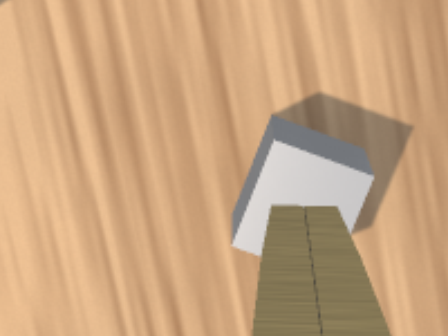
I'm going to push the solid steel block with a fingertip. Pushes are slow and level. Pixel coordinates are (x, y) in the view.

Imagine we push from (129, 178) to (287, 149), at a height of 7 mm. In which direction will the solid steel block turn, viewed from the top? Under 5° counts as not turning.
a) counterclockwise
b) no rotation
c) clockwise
c
